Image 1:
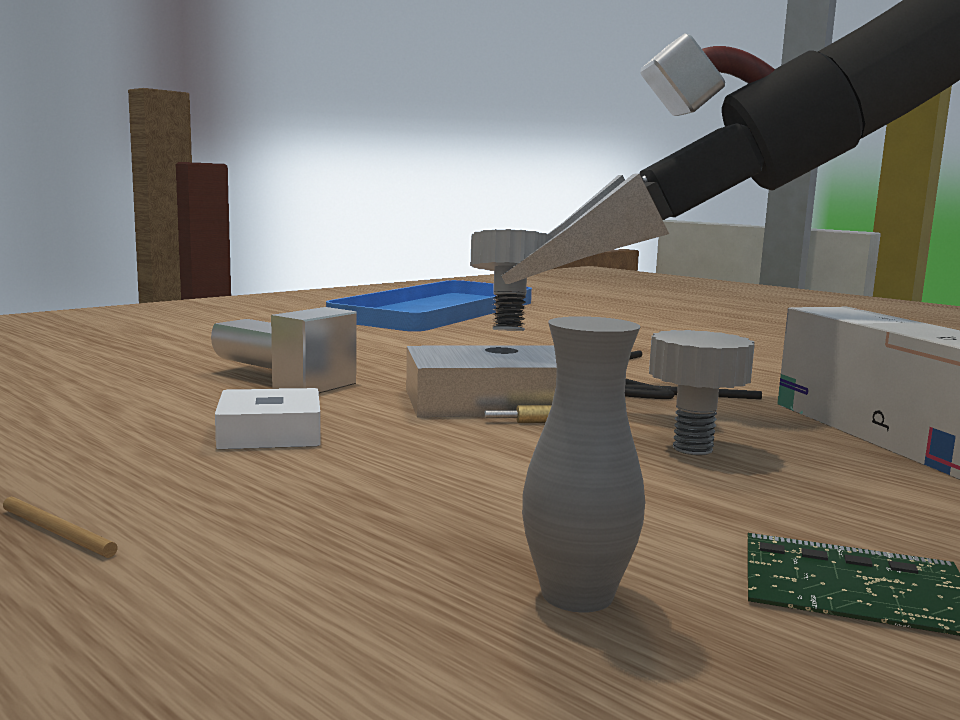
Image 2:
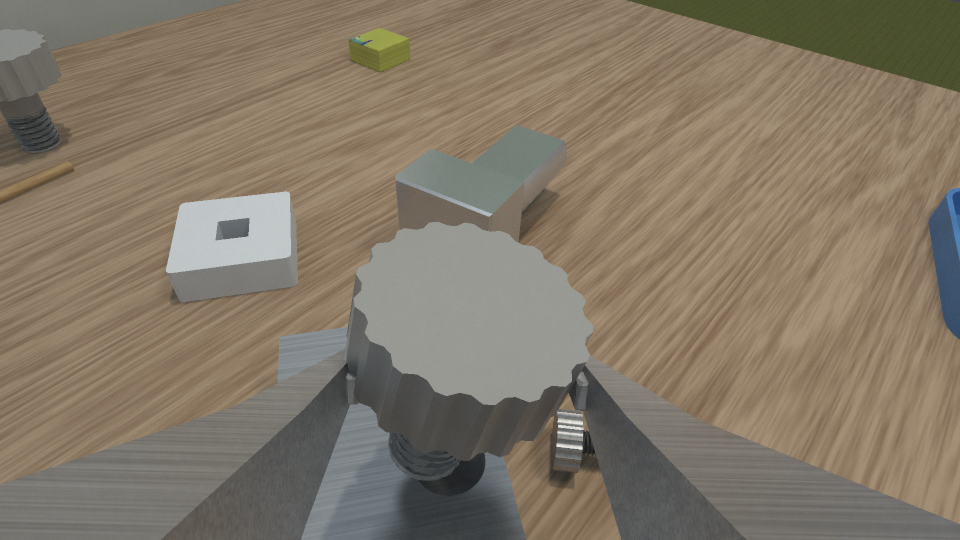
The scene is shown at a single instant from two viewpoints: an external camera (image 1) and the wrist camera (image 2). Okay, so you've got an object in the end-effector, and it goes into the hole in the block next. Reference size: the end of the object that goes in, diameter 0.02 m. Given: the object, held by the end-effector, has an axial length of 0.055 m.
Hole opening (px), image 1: (501, 350)
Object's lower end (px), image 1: (508, 330)
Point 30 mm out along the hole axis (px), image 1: (503, 300)
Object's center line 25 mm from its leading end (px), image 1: (510, 287)
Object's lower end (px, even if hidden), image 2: (424, 446)
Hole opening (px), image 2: (449, 460)
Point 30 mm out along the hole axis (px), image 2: (449, 397)
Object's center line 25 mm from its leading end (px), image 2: (445, 390)
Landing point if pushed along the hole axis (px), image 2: (426, 472)
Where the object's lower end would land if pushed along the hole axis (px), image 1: (507, 352)

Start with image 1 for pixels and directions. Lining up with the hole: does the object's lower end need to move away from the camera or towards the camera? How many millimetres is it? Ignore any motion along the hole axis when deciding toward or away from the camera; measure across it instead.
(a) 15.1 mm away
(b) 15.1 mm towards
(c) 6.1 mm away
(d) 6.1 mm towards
c

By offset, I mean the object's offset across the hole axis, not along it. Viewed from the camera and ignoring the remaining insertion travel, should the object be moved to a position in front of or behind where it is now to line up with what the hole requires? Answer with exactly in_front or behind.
behind

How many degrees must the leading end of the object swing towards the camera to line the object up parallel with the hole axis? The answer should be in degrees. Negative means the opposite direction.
-12

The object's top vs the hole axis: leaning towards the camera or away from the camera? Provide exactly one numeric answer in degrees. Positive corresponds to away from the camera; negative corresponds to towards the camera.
12

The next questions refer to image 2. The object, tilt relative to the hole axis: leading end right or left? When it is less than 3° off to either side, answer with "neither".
Left
